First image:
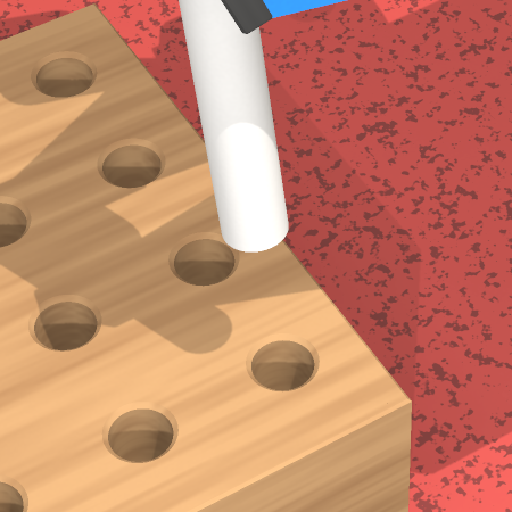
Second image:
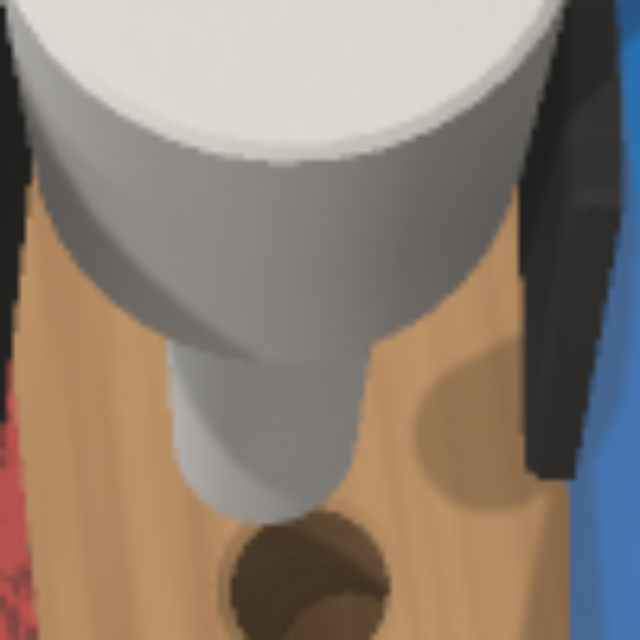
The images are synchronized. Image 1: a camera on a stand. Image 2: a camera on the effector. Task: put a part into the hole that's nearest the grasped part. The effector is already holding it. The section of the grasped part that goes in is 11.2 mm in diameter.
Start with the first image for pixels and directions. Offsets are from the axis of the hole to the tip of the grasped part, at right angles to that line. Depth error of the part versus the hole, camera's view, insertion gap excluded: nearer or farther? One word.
nearer
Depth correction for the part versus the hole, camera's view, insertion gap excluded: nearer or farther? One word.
farther
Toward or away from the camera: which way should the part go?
Away from the camera
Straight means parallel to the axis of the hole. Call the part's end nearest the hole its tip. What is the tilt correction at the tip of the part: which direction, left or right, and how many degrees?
Left, 4°
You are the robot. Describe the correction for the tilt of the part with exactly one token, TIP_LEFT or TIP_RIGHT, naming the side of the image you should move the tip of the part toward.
TIP_LEFT
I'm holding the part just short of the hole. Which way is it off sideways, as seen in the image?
Left.
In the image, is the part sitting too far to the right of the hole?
No
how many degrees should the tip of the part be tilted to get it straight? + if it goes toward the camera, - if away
-5°
